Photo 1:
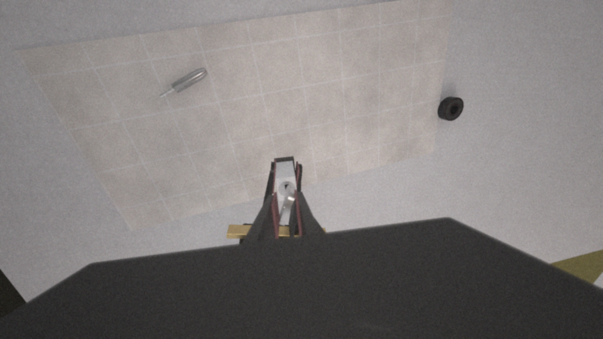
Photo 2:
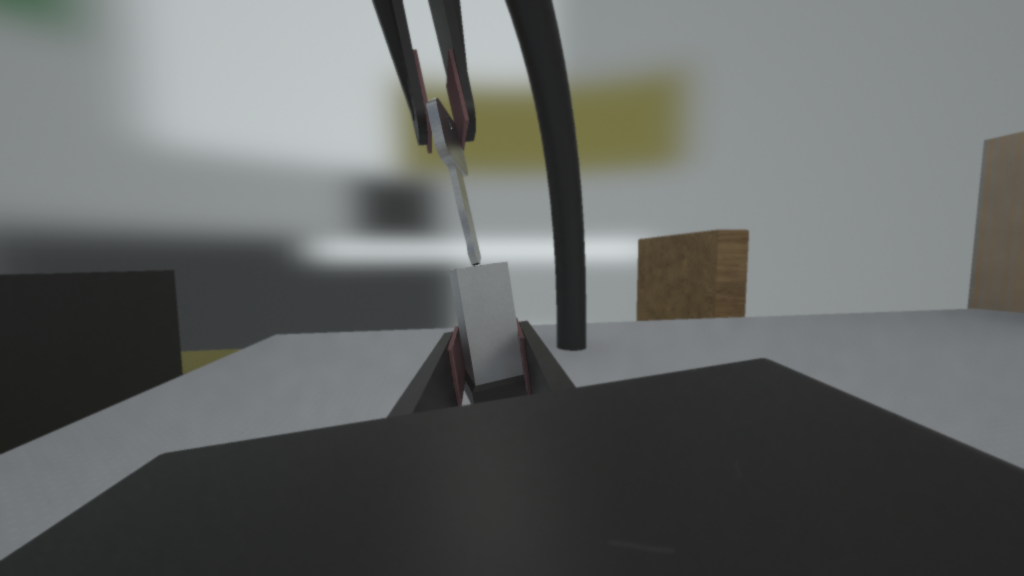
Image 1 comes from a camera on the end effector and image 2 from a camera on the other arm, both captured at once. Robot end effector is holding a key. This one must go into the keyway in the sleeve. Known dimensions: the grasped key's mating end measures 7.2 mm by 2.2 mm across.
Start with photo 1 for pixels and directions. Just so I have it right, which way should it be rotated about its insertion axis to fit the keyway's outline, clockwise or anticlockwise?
Anticlockwise
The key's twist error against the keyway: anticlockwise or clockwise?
The twist error is clockwise.
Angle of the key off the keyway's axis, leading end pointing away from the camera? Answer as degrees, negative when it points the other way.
16
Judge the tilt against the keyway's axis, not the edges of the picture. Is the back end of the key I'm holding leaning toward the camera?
Yes.
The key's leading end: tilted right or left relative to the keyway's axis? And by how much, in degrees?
Right, 1°
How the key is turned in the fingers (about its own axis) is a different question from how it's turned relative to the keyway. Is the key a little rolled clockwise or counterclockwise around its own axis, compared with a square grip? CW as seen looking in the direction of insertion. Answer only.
Clockwise
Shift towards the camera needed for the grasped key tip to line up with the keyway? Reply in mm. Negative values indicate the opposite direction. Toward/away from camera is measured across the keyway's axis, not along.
0.0
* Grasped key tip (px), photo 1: [287, 189]
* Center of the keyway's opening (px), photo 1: [286, 189]
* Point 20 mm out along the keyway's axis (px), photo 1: [288, 202]
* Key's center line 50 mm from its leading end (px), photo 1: [287, 209]
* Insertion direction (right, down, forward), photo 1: [-0.11, -0.41, 0.91]
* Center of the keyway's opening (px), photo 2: [476, 266]
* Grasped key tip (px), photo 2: [475, 264]
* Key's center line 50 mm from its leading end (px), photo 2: [443, 117]
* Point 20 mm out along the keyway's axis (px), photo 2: [465, 198]
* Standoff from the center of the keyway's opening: 0.6 mm
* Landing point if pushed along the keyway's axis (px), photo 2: [476, 266]
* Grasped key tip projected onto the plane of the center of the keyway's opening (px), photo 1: [287, 189]
